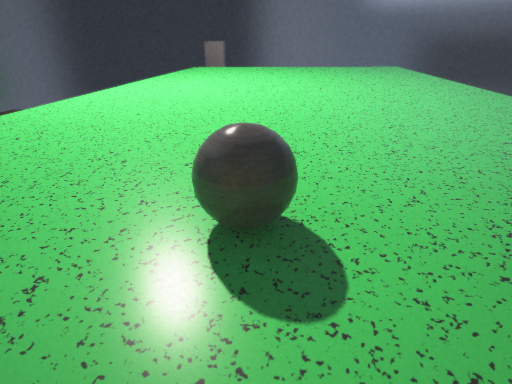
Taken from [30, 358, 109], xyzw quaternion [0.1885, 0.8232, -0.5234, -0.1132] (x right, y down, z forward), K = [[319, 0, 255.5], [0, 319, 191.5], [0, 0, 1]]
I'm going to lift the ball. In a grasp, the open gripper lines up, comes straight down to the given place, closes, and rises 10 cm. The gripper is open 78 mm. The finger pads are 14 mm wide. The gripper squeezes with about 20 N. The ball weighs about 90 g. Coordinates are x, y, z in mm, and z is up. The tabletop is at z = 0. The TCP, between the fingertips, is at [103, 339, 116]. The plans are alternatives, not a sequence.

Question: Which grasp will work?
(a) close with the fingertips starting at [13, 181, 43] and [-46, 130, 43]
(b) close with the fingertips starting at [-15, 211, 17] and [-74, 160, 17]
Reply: (b)
